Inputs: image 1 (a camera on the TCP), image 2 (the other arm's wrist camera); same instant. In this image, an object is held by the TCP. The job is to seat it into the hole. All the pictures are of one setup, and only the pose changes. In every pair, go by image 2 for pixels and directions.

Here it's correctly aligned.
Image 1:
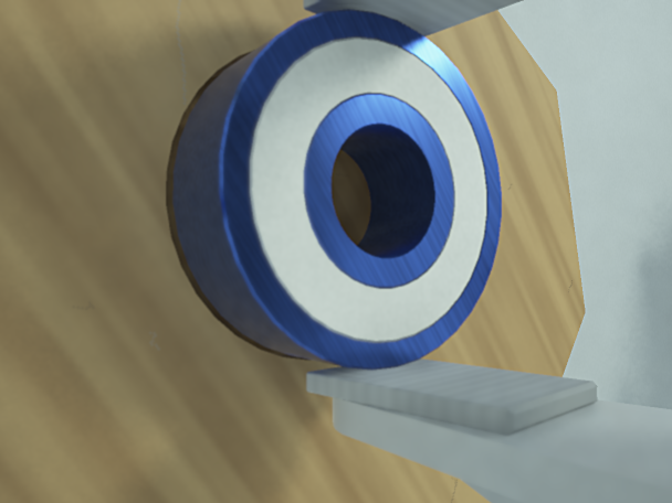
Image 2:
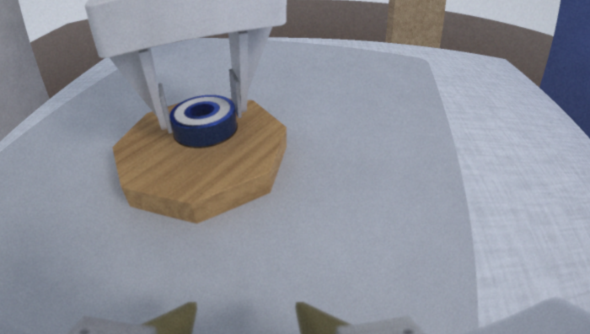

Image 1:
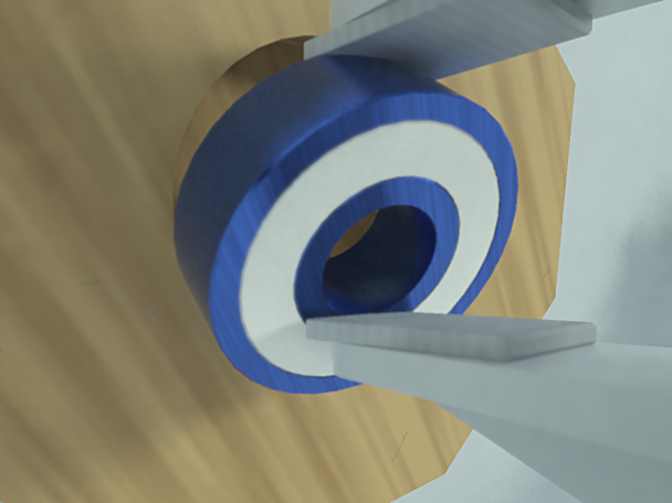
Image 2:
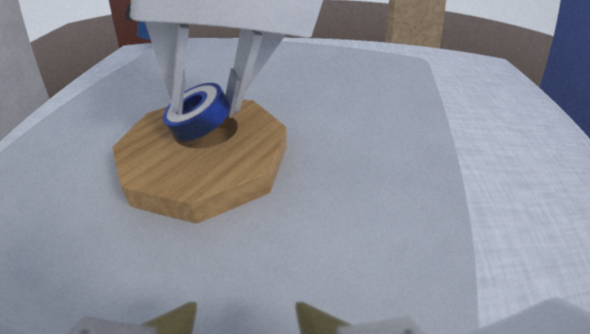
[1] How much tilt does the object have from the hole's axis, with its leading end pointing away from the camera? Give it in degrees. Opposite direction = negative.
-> +1

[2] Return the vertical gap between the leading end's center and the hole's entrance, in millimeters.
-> 7.5

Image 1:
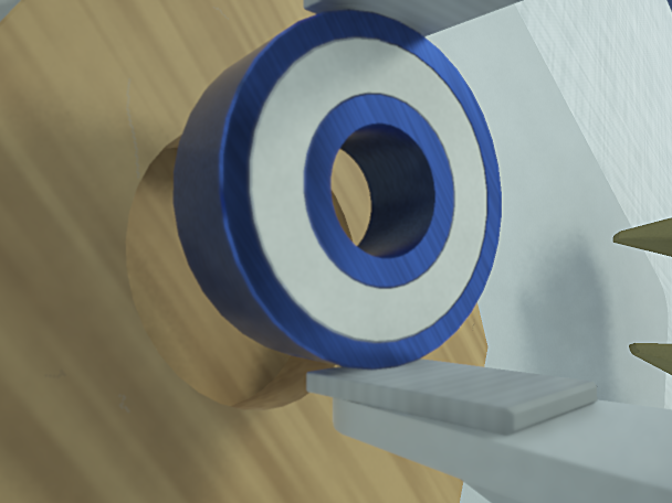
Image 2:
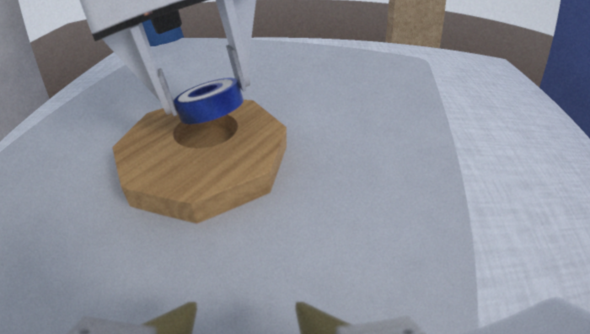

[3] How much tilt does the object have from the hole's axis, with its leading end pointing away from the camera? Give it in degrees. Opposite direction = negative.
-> -11

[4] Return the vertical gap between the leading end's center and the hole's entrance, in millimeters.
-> 14.3

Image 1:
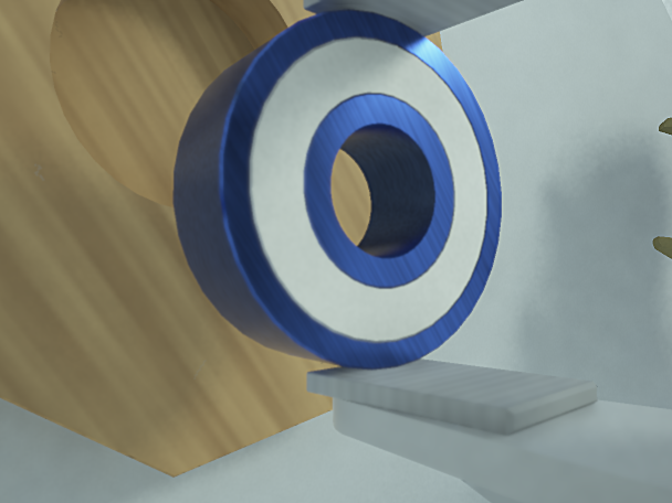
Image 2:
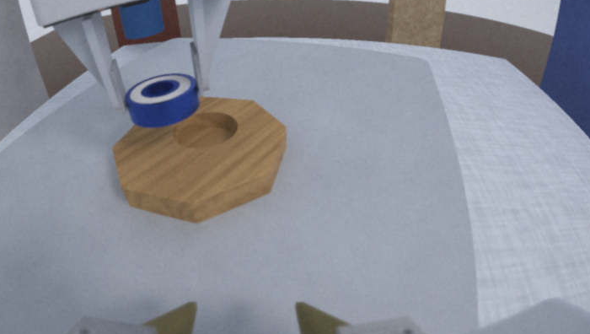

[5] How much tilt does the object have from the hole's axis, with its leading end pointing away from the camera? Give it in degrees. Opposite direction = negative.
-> 0

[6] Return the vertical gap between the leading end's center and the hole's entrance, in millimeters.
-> 26.2

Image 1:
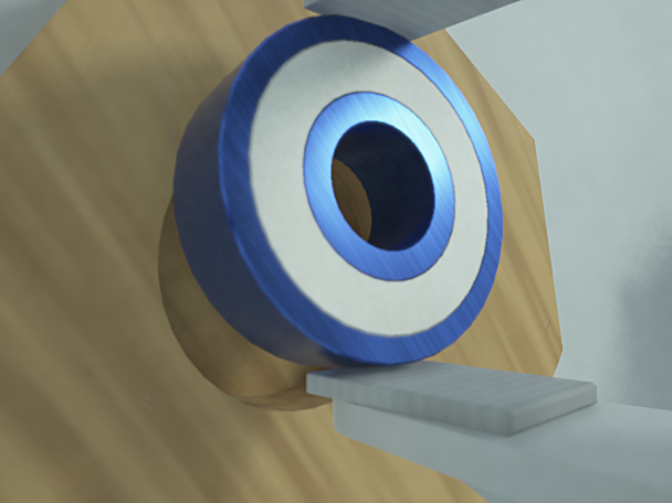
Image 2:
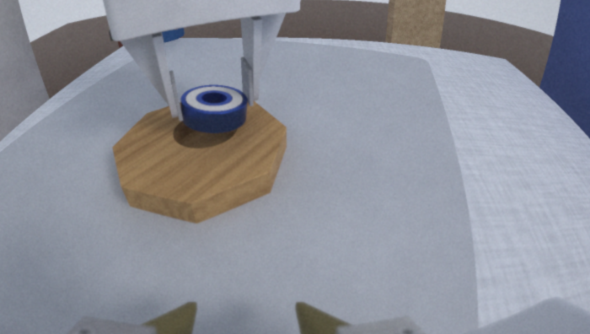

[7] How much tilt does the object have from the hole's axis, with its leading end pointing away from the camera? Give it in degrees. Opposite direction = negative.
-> 0

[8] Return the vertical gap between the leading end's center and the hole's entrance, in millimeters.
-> 7.7
